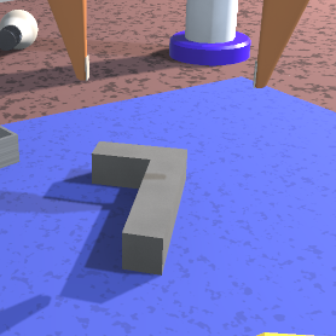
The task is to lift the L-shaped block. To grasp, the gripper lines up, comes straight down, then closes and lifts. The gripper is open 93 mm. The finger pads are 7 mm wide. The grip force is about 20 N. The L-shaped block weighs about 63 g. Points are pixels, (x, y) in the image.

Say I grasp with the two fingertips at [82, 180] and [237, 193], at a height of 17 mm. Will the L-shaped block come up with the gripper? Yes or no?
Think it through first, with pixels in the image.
Way in: clear.
The fingers overlap it by 5 mm from their tips.
Width at the pads: 21 mm
Once gripped, the pads press on it head-on.
Weight: about 63 g
Center of mass: [148, 191], 9 mm horizontally from the middle of where it's gripped
The pads can hold that.
Answer: Yes
